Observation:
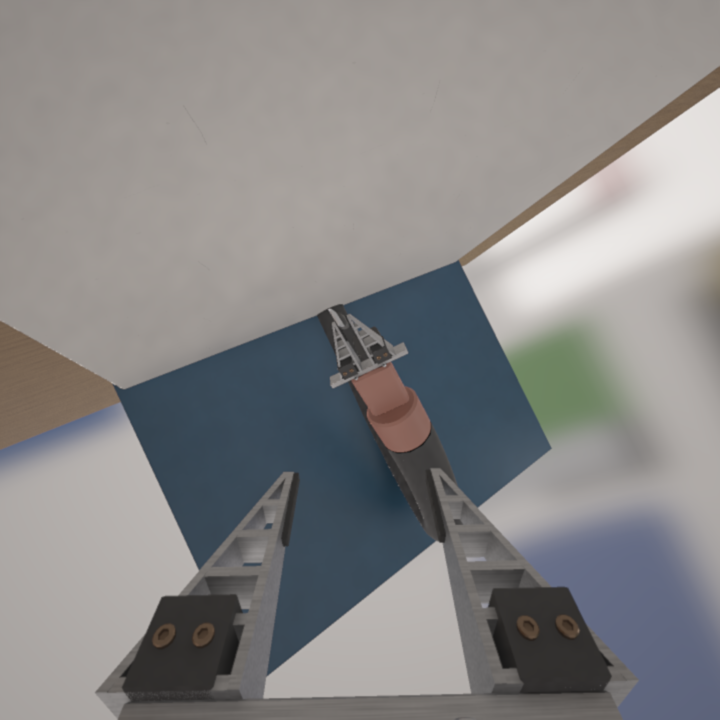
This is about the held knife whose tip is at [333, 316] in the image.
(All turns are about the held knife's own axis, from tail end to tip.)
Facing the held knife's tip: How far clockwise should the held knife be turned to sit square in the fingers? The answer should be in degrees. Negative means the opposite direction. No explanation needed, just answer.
6.6
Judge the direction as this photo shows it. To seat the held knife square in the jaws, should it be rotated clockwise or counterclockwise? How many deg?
Clockwise, 6.6 degrees
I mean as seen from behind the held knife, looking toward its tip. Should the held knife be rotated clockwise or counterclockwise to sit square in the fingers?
Counterclockwise
